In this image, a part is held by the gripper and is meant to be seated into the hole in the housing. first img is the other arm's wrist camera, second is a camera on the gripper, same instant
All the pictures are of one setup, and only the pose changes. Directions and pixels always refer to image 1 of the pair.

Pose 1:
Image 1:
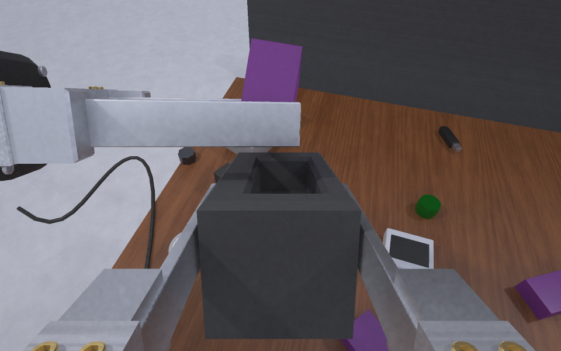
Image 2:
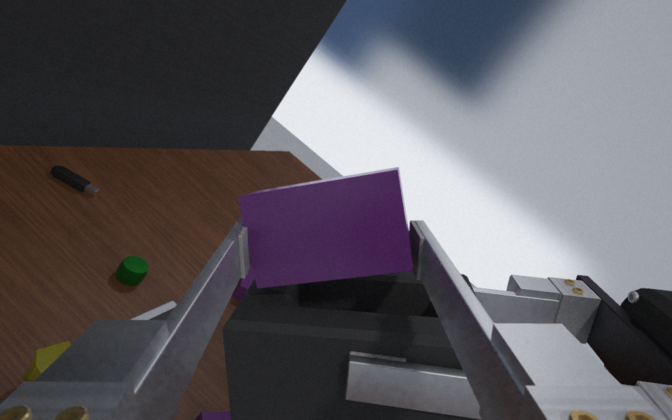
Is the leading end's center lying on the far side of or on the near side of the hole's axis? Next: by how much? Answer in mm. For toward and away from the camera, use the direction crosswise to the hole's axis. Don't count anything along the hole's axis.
13 mm to the far side
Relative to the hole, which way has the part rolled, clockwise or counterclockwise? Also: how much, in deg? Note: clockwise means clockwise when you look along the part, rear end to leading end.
3 degrees clockwise
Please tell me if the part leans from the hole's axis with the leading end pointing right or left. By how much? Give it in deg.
10 degrees left

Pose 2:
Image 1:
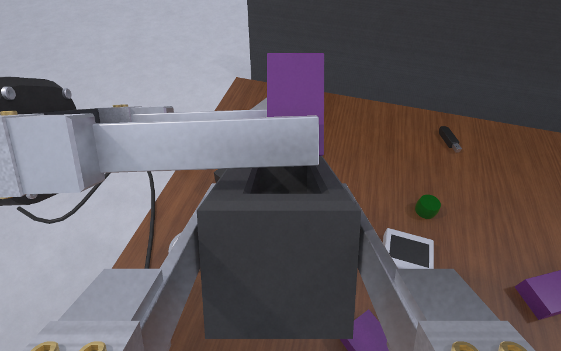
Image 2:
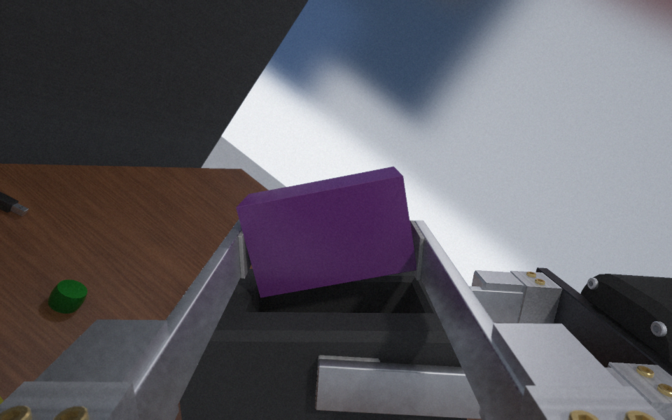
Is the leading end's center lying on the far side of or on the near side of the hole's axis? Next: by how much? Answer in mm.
1 mm to the near side
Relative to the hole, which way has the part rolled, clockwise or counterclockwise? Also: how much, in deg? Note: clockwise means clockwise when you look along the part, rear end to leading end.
0 degrees
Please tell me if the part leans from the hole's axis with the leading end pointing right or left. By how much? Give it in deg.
0 degrees

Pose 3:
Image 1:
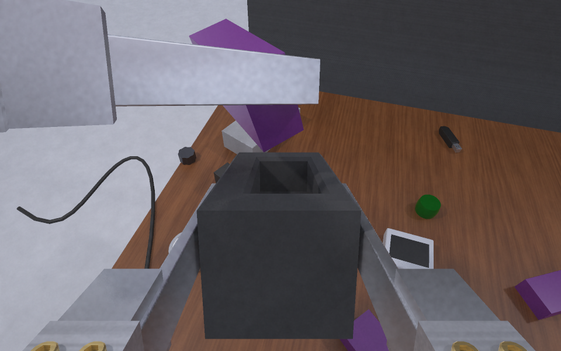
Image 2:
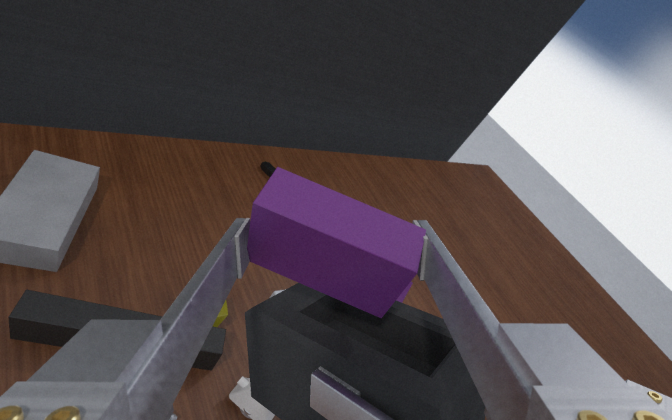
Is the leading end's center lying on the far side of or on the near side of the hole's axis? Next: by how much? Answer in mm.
18 mm to the far side
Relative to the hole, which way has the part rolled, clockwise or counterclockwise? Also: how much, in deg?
25 degrees counterclockwise
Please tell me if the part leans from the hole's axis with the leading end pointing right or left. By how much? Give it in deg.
15 degrees right

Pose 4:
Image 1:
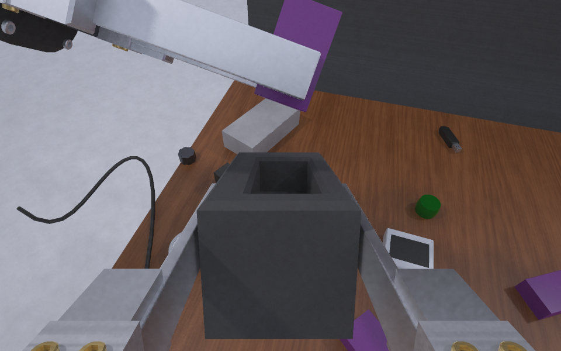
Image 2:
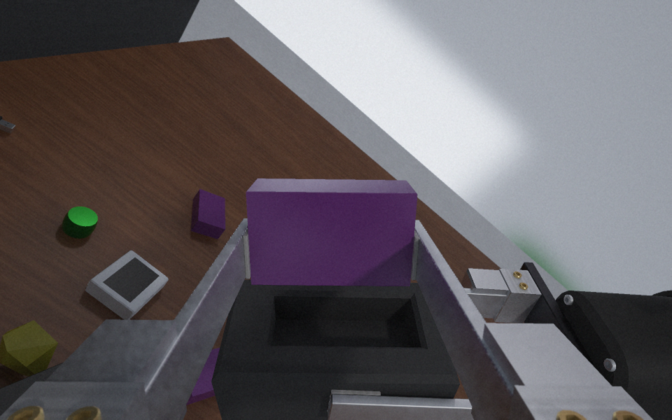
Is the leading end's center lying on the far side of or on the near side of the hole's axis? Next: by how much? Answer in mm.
7 mm to the far side
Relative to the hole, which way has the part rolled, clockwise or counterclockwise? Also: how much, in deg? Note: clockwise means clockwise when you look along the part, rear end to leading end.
1 degree clockwise
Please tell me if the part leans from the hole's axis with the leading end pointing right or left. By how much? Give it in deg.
19 degrees left

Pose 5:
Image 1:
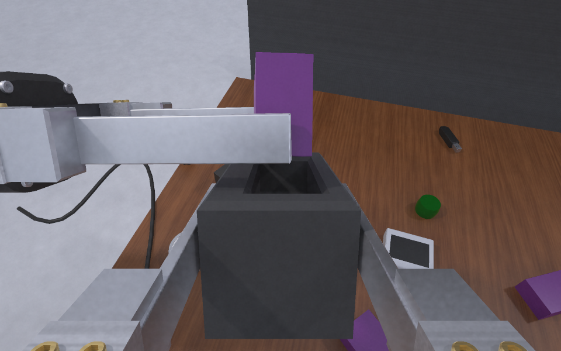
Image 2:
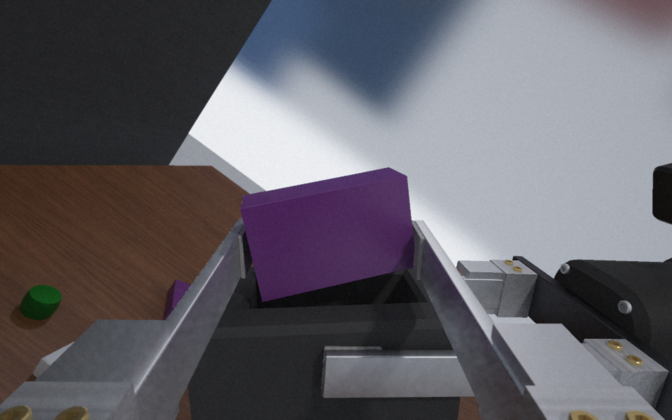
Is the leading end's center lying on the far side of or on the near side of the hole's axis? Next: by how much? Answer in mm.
1 mm to the near side
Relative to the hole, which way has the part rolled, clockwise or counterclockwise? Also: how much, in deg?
5 degrees counterclockwise
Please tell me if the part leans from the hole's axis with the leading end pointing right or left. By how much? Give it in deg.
0 degrees
